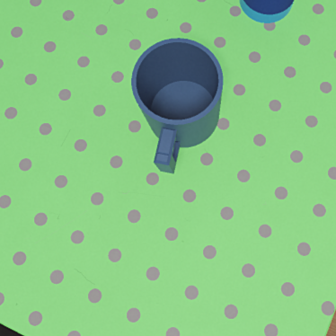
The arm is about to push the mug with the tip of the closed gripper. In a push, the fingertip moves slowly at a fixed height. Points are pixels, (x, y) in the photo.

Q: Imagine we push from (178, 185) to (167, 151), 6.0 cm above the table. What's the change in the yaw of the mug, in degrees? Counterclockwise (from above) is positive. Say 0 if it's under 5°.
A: -8
